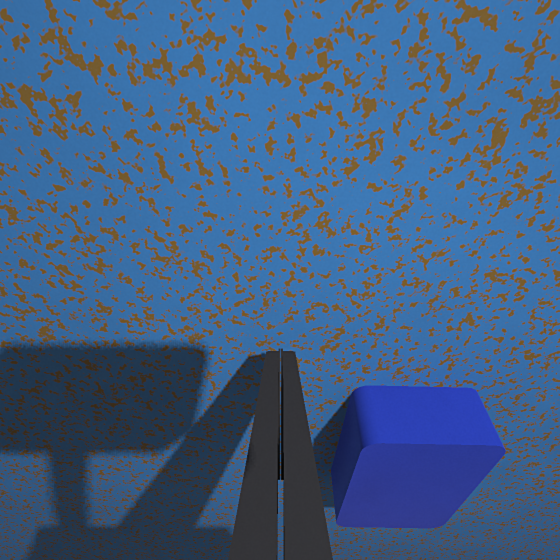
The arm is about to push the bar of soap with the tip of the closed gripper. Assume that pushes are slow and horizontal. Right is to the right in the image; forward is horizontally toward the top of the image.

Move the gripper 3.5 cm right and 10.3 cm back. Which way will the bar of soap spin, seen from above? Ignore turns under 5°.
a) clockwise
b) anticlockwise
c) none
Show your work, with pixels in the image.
The push goes from (280, 360) to (346, 486).
In the image, it goes mostly down.
The center of mass is at (401, 464). Projected to the push's height, it's at (400, 460).
The push's line passes left of the center of mass.
Pushing down, left of the center of mass, turns it counterclockwise.
Answer: b

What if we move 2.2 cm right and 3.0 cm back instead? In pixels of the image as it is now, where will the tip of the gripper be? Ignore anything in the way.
(334, 408)

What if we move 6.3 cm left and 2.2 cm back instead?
(119, 396)

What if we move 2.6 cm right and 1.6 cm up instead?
(361, 401)
